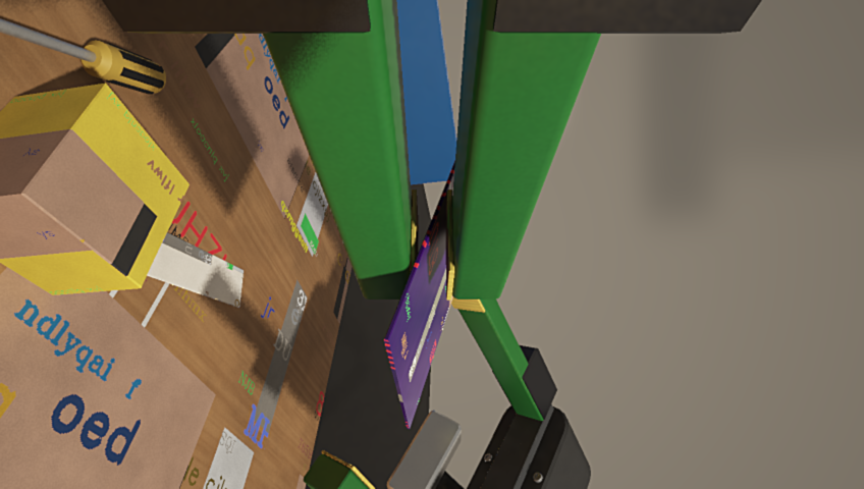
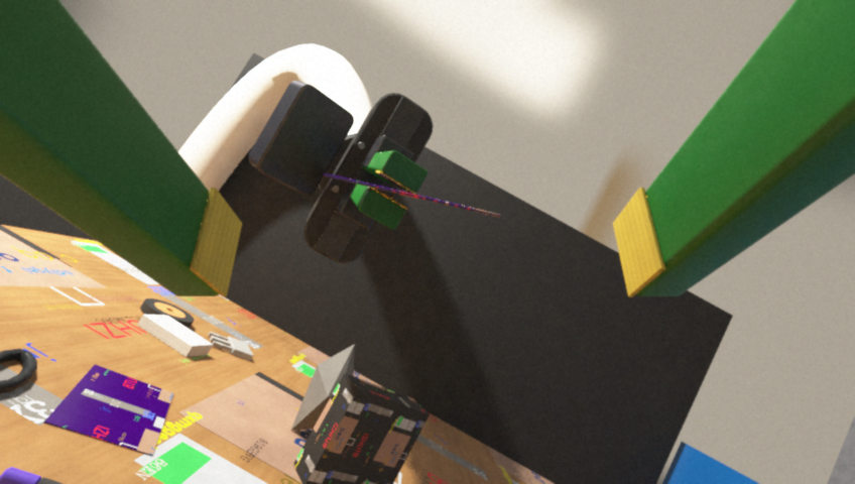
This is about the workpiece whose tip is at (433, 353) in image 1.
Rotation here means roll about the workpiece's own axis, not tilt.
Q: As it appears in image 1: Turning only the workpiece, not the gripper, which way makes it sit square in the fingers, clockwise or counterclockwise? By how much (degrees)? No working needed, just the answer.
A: counterclockwise, 18 degrees

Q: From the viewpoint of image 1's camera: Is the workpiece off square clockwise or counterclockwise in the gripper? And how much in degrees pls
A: clockwise, 18 degrees

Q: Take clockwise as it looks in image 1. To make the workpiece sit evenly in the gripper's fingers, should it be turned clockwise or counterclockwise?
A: counterclockwise

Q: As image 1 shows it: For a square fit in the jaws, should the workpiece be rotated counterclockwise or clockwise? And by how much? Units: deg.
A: counterclockwise, 18 degrees
